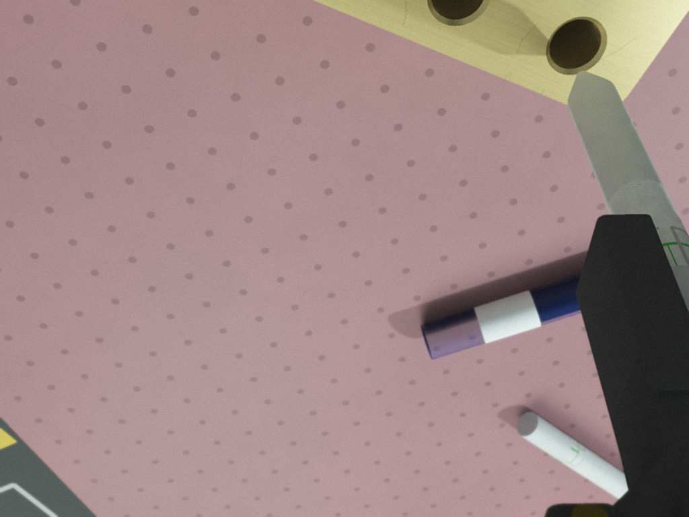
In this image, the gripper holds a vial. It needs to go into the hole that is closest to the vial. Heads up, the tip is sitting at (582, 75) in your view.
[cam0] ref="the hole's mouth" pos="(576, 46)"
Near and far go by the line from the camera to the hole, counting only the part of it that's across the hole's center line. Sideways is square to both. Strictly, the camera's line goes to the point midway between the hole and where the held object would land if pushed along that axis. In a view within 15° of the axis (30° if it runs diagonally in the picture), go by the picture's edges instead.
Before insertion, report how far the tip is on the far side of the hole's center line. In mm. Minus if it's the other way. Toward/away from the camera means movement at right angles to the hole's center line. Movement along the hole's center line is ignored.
3
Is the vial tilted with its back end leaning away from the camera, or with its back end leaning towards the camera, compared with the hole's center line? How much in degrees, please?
Away, 1 degree
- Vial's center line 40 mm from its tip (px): (630, 184)
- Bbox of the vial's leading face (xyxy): [576, 70, 588, 81]
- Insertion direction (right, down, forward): [-0.10, -0.62, 0.78]
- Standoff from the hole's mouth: 6 mm
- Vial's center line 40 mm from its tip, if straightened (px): (650, 170)
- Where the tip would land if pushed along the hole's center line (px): (573, 64)
